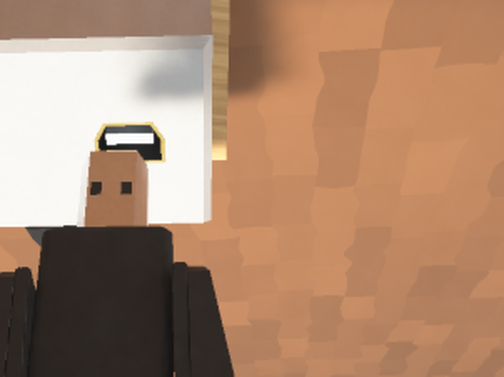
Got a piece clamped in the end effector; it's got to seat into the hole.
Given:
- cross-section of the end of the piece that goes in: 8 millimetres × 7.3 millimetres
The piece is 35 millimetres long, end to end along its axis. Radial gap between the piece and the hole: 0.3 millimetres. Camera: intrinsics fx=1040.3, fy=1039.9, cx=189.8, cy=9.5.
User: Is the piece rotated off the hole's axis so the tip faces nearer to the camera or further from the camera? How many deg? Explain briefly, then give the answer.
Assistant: If it were straight, the piece would be seen about 54° from end-on
It's seen about 53° from end-on
Its rear end leans 54 - 53 = 1° nearer to the camera, so its tip points further from the camera
So: 1° further
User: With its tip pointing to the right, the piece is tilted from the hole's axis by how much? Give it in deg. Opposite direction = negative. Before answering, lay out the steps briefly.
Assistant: Tip at [115, 167]
20 mm back along its center line: [106, 316]
If it were straight, that would be at [109, 317]
The difference has a component of 3.5 px to the left
At about 9.23 px/mm, that's 3.5 / 9.23 = 0.4 mm
Its rear end leans asin(0.4 / 20) = 1° that way, so its tip points to the right
So: +1
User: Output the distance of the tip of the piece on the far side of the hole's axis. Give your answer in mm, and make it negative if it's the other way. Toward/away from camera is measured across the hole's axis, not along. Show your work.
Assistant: Tip at [115, 167], hole at [129, 143]
Gap along the axis ≈ 11.1 mm
Pushed straight in, it lands at [118, 98]
Its miss has a component of 44.7 px nearer to the camera
Scale that way ≈ 4.75 px/mm
Offset = 44.7 / 4.75 = 9.4 mm
So: -9.4
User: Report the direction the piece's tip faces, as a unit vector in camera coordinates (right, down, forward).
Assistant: [0.00, -0.70, 0.72]
